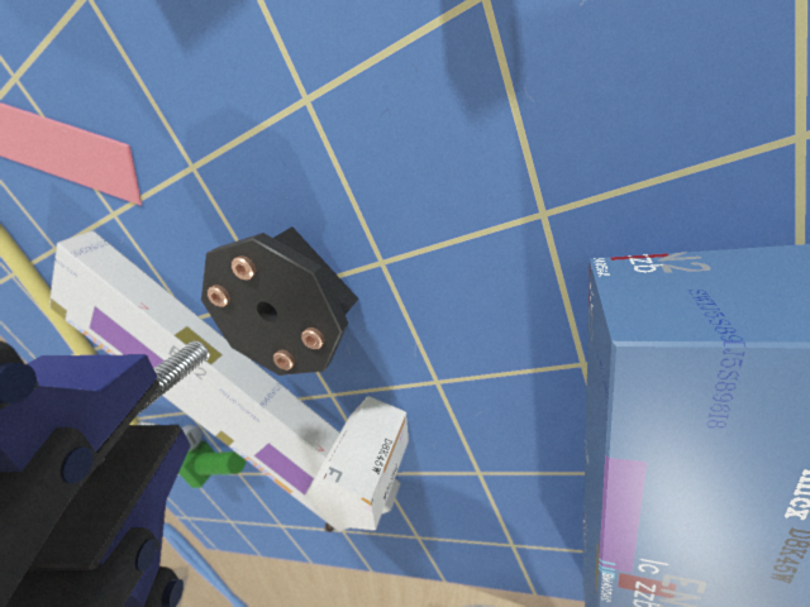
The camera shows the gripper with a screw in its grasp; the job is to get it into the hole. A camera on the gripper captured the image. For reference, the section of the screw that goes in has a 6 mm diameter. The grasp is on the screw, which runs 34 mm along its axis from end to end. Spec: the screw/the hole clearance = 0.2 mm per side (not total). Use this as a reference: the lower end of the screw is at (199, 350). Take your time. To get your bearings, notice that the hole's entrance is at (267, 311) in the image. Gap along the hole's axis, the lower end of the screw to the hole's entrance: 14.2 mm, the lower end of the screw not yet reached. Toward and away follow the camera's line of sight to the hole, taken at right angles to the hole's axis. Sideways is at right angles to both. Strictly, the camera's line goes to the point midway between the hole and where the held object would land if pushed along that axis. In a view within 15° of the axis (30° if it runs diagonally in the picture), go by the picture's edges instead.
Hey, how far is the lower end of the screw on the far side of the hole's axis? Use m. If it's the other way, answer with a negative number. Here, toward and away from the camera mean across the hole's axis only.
0.0111

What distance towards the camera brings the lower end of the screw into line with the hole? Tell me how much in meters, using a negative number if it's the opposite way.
0.0111
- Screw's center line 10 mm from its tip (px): (166, 375)
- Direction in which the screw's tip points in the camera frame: [0.30, -0.47, 0.83]
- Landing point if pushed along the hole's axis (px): (237, 320)
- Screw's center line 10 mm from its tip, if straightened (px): (166, 376)
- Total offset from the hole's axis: 0.0116 m
